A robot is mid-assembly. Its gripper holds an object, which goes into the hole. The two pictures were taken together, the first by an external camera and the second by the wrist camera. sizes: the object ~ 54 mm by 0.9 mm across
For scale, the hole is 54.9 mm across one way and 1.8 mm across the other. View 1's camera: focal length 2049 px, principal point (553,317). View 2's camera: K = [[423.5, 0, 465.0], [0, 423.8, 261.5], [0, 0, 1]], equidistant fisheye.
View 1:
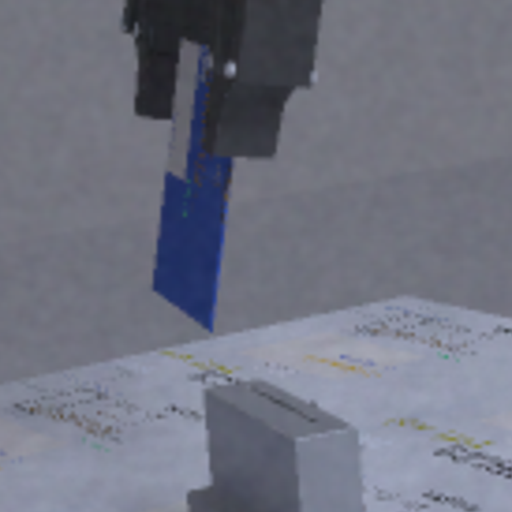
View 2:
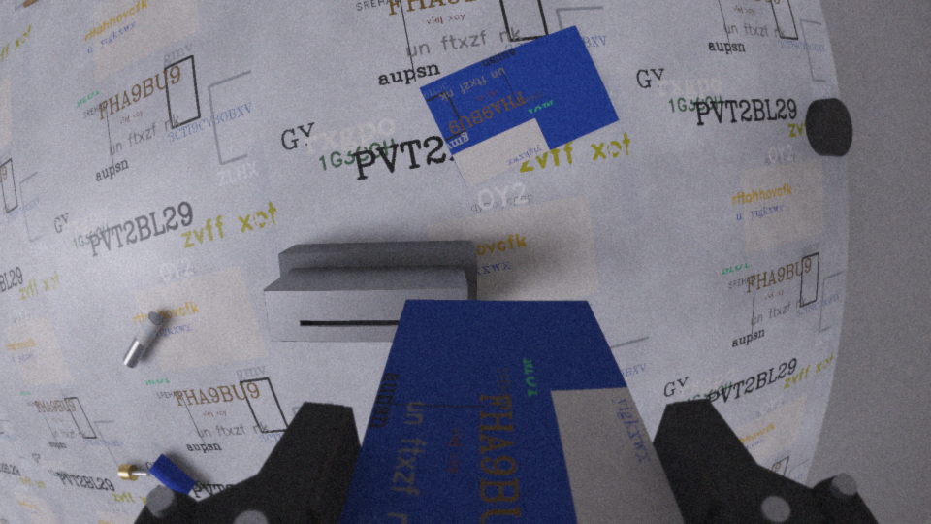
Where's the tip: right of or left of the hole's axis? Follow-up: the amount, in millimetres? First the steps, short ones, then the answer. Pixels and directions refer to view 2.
Tip at (497,301), hole at (372,323)
Gap along the axis ≈ 25.6 mm
Pushed straight in, it lands at (487,279)
Its miss has a component of 113.7 px right
Scale that way ≈ 2.82 px/mm
Offset = 113.7 / 2.82 = 40.3 mm
=> Right, 40.3 mm
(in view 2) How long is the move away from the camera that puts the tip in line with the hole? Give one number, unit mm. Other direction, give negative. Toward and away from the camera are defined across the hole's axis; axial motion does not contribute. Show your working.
View 2: tip at (497,301), hole at (372,323)
View 1: tip at (181,310), hole at (281,403)
Let g be the gap along the axis, d the offset away from view 2's camera, and s the offset to the right in view 2
s ≈ 40.3 mm
In view 2 it looks -19.4 mm out along the axis: 0.38 g + 0.87 d - 0.32 s = -19.4
In view 1 it looks 33.2 mm out along the axis: 0.97 g + 0.08 d + 0.24 s = 33.2
Solving: g = 25.8 mm, d = -18.7 mm
=> 18.7
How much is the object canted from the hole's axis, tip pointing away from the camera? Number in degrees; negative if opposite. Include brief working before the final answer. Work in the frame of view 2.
Tip at (497,301)
50 mm back along its center line: (507,421)
If it were straight, that would be at (535,382)
The difference has a component of 41.9 px away from the camera
At about 4.51 px/mm, that's 41.9 / 4.51 = 9.3 mm
Its rear end leans asin(9.3 / 50) = 11° that way, so its tip points toward the camera
=> -11
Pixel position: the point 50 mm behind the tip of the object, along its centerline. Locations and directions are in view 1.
(199,160)
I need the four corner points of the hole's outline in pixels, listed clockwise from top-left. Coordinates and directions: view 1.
(246,386), (251,385), (318,420), (313,421)
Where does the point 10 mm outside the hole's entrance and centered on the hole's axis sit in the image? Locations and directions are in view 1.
(278,372)
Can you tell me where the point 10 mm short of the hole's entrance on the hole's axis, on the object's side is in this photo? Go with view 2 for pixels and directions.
(368,333)
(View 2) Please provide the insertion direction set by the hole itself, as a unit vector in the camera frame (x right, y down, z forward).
[-0.07, -0.21, 0.97]
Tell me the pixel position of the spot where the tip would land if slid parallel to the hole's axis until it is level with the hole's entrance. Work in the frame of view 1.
(187,385)
